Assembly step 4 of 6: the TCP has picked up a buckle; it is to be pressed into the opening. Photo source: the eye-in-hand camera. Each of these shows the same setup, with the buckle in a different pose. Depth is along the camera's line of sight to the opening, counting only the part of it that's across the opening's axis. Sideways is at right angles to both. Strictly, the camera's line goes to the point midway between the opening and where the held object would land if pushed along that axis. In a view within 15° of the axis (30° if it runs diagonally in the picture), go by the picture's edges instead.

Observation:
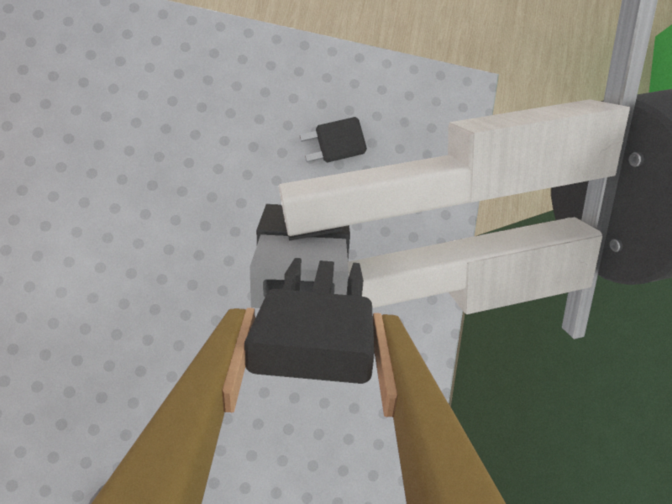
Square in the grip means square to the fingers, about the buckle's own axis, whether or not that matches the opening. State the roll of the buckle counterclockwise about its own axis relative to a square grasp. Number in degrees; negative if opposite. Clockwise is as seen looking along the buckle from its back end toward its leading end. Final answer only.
0
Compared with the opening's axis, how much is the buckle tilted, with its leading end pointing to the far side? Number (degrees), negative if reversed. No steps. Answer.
+5
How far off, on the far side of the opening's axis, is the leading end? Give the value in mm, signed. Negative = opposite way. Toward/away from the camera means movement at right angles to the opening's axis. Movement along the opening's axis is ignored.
-9.7
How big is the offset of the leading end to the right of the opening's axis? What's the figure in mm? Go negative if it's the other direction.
+7.6
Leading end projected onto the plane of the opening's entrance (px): [326, 263]
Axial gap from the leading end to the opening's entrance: 4.0 mm

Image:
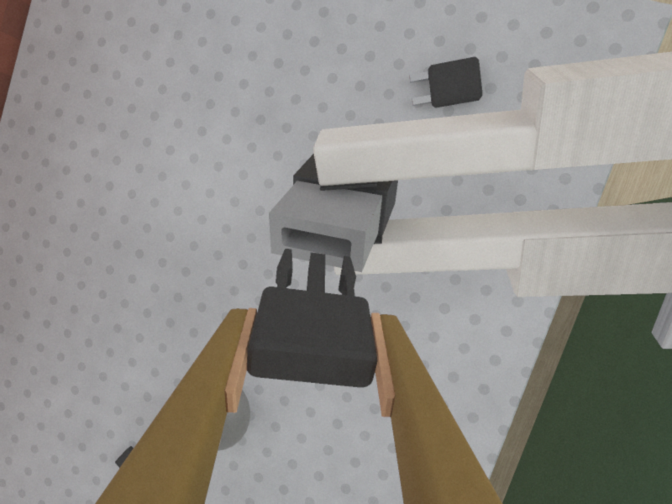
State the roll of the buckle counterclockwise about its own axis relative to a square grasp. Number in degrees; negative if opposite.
-5
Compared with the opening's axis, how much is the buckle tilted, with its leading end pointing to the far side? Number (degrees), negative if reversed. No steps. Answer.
+15
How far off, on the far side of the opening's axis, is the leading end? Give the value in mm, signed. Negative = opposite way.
+0.1
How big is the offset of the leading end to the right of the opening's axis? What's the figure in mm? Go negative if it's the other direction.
+3.0
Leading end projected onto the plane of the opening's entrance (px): [324, 248]
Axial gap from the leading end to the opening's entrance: 6.9 mm

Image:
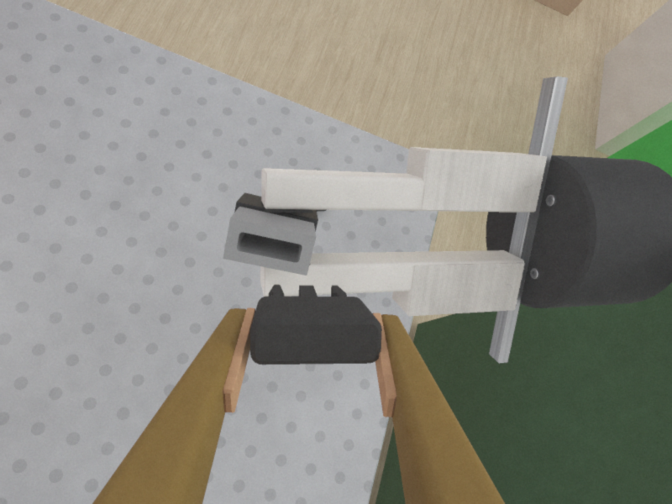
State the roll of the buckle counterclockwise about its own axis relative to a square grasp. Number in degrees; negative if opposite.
+1
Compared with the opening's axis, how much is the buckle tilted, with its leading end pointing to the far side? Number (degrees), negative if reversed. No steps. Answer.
+10
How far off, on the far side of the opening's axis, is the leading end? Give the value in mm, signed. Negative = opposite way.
+6.0
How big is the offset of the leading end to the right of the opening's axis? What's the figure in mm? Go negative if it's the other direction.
+12.3
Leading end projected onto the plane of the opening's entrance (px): [304, 267]
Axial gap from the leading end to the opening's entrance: 25.7 mm
